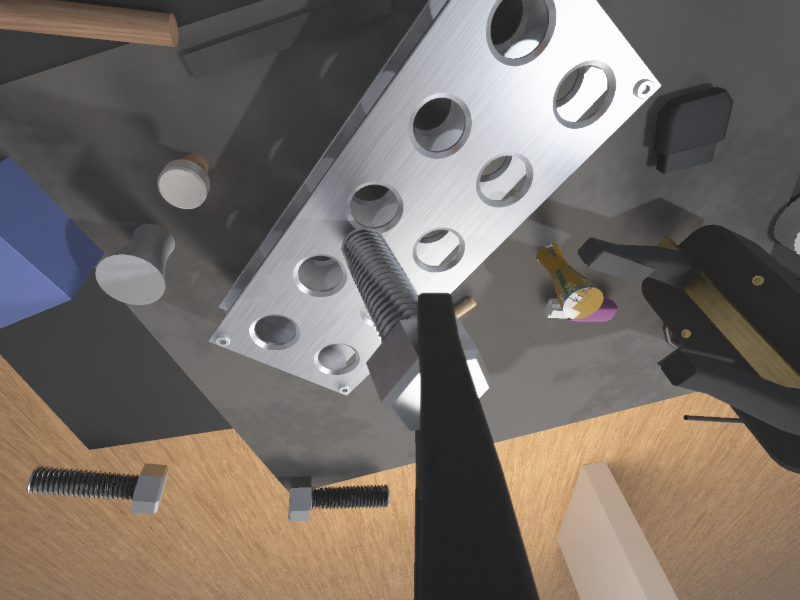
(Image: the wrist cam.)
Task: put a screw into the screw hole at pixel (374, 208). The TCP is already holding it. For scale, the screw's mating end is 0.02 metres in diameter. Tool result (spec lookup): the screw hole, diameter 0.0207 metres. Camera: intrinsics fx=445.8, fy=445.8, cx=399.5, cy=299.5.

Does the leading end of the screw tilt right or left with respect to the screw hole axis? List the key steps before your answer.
Leading end at (362, 246)
50 mm back along its center line: (400, 317)
If it were straight, that would be at (371, 322)
The difference has a component of 29.0 px right
At about 2.85 px/mm, that's 29.0 / 2.85 = 10.2 mm
Its rear end leans asin(10.2 / 50) = 12° that way, so its leading end points left
Final answer: Left
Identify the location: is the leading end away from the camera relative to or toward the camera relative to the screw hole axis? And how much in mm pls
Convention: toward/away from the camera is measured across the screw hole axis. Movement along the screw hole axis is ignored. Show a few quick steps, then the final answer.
Leading end at (362, 246), screw hole at (374, 208)
Gap along the axis ≈ 4.1 mm
Pushed straight in, it lands at (362, 241)
Its miss has a component of 30.4 px away from the camera
Scale that way ≈ 2.04 px/mm
Offset = 30.4 / 2.04 = 14.9 mm
Final answer: Away, 14.9 mm
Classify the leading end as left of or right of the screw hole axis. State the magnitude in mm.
Left, 7.2 mm
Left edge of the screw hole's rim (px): (350, 212)
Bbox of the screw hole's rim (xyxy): [350, 186, 398, 230]
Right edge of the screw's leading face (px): (382, 241)
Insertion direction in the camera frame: [-0.12, -0.62, 0.77]
